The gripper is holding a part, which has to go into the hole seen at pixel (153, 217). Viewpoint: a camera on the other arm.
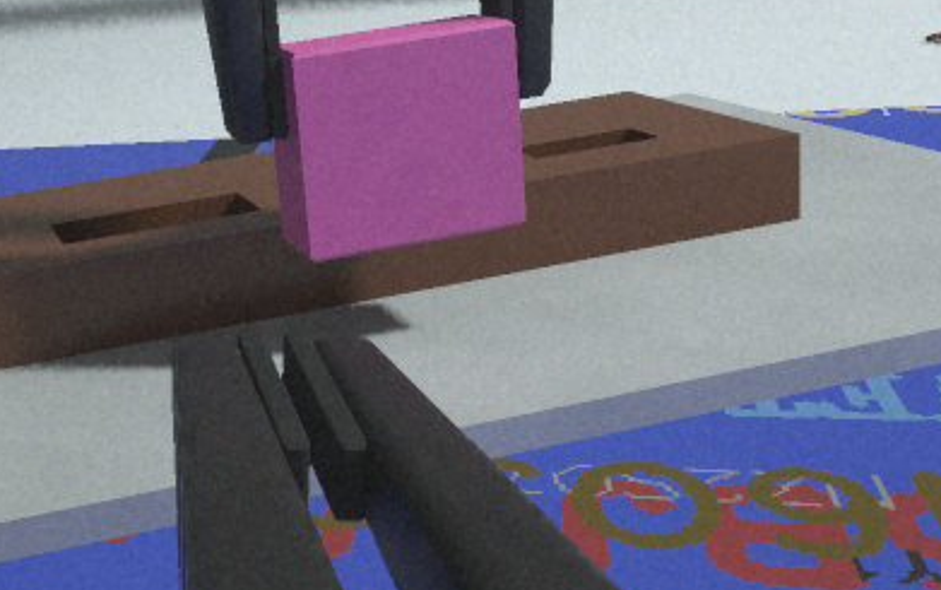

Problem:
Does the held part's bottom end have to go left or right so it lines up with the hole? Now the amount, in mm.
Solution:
left, 39.1 mm
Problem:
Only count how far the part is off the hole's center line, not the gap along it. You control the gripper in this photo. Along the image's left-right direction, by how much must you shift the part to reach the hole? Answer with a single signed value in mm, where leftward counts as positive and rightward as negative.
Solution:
+39.1 mm
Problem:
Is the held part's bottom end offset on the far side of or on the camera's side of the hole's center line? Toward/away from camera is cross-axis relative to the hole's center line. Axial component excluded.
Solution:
camera's side
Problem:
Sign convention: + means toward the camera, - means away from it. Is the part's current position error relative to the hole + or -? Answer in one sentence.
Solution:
The error is +.
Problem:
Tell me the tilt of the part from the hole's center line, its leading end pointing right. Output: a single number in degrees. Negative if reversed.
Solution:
0
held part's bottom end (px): [402, 234]
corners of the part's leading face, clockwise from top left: [289, 243], [484, 209], [519, 225], [314, 262]
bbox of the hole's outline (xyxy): [49, 192, 262, 244]
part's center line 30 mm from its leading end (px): [387, 38]
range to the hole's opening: 22.2 cm
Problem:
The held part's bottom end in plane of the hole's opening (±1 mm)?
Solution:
yes
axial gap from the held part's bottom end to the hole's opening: 0.3 mm
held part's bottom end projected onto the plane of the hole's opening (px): [403, 236]
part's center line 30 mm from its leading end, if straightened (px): [389, 38]
